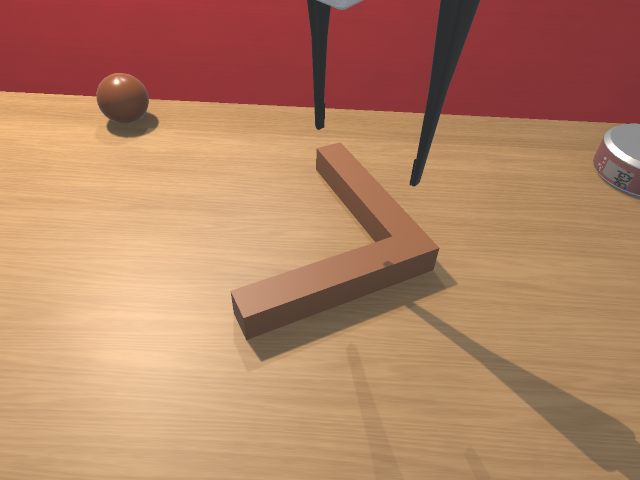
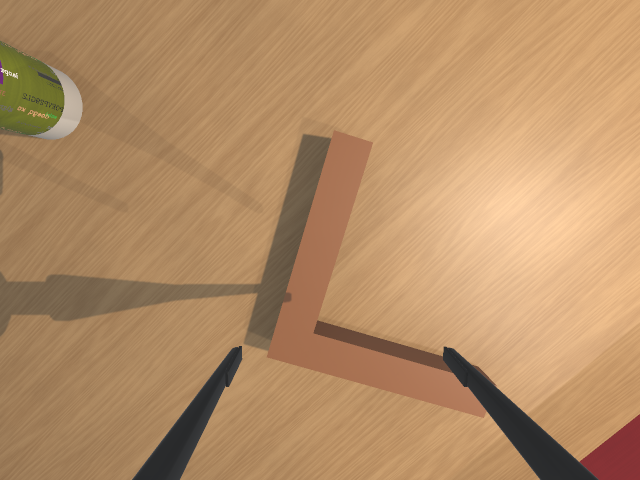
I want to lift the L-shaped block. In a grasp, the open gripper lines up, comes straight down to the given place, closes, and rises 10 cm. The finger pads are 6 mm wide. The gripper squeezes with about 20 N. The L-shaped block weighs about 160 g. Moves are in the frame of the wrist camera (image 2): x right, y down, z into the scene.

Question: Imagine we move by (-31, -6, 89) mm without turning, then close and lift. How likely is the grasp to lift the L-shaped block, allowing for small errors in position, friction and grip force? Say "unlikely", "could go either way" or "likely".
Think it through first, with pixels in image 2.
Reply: Open fingertips: (231, 296) and (346, 296)
Their height above the table: 16 mm
Way in: clear.
The fingers overlap it by 9 mm from their tips.
Width at the pads: 27 mm
Once gripped, the pads press on it about 15° from head-on.
Weight: about 160 g
Center of mass: (354, 306), 37 mm horizontally from the middle of where it's gripped
The pads can hold that.
Answer: likely

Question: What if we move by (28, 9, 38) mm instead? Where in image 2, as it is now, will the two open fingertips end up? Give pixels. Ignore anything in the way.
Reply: (313, 343) and (466, 343)

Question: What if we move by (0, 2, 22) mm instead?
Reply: (254, 338) and (424, 339)
